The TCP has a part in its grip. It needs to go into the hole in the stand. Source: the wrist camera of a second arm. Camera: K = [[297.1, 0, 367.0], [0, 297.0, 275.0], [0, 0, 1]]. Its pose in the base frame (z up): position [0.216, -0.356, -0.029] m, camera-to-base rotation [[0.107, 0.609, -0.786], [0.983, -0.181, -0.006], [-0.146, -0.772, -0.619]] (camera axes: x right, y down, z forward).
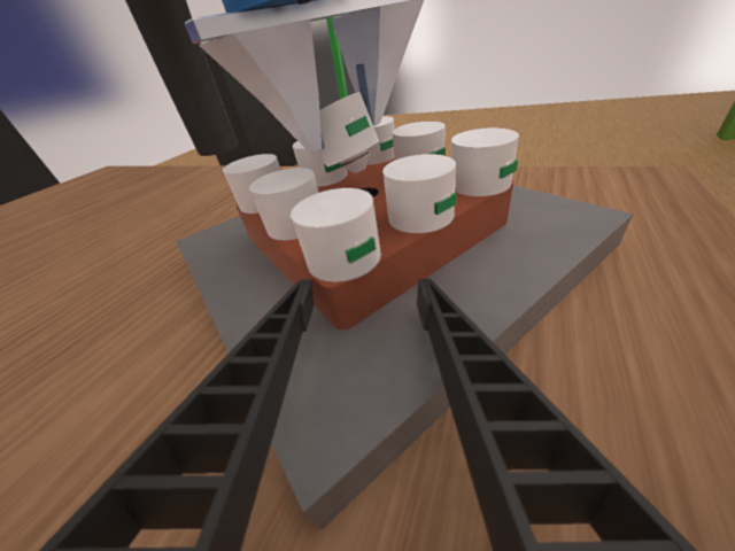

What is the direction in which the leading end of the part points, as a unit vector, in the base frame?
[0.21, 0.25, -0.95]
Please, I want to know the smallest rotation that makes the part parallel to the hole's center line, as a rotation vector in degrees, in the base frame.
[-15, 12, 0]
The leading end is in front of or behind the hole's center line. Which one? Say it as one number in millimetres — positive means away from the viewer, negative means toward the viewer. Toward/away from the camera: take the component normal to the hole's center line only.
-2.2
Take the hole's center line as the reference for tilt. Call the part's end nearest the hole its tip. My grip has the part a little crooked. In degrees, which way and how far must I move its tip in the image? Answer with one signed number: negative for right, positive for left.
15°
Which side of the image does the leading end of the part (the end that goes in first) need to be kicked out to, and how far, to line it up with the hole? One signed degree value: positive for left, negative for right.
15°
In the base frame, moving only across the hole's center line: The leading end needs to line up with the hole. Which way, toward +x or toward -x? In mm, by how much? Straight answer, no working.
-x, 2.2 mm
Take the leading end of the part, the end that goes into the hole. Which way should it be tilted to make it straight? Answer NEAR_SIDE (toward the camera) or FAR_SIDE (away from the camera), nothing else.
FAR_SIDE
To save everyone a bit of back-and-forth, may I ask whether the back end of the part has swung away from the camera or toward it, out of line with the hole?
Away
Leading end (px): (359, 170)
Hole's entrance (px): (364, 193)
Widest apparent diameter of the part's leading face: 13 px
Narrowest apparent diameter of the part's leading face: 2 px
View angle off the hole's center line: 67°
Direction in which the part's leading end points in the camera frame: [0.41, 0.81, 0.42]
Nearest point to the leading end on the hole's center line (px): (360, 169)
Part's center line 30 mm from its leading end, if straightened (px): (349, 109)
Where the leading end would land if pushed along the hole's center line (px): (363, 195)
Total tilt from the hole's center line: 19°
